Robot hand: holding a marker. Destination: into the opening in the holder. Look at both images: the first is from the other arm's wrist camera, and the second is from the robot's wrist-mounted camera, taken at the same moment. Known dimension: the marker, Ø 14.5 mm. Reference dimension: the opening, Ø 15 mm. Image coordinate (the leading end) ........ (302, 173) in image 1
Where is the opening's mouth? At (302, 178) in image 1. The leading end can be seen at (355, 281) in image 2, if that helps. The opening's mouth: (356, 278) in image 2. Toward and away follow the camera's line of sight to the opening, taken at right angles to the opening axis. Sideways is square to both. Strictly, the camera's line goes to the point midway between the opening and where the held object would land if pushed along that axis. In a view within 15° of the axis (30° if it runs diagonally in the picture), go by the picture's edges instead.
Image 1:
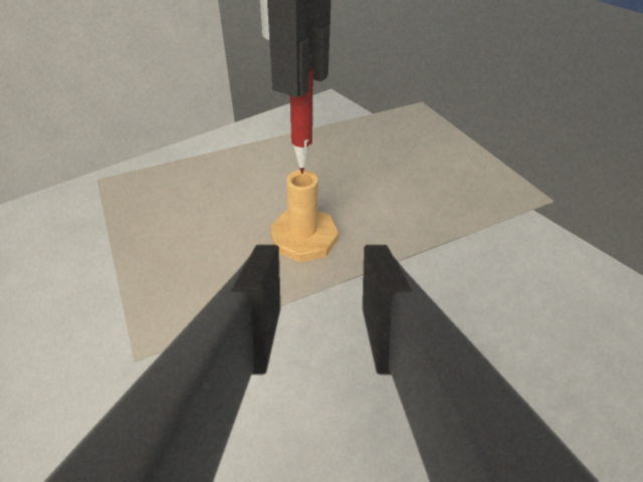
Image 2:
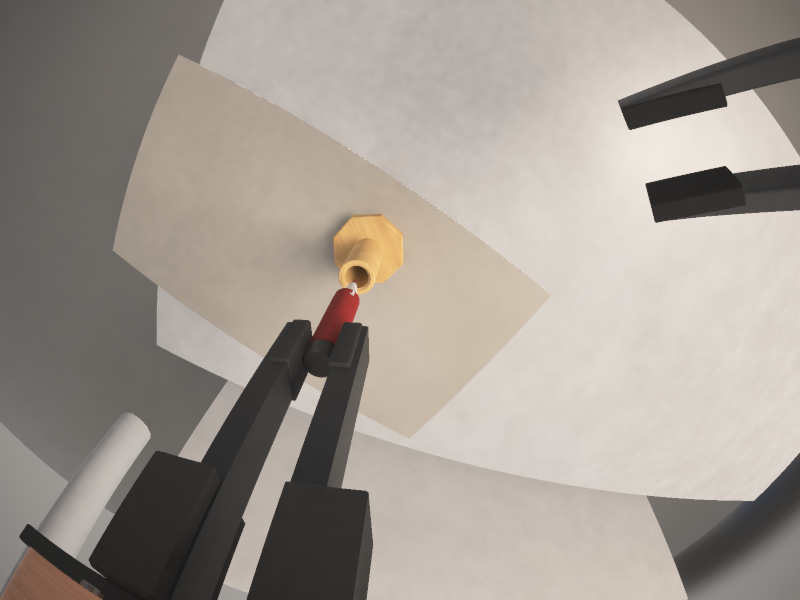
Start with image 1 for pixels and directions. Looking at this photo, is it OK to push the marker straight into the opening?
Yes. It's lined up and straight, so guide it straight in.
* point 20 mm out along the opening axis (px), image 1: (302, 156)
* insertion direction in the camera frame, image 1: [-0.03, 0.69, 0.72]
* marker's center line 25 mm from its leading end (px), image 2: (347, 298)
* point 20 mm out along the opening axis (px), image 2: (350, 291)
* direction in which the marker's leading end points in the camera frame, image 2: [0.06, -0.43, 0.90]
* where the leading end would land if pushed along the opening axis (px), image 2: (356, 278)
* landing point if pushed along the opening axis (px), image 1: (302, 178)
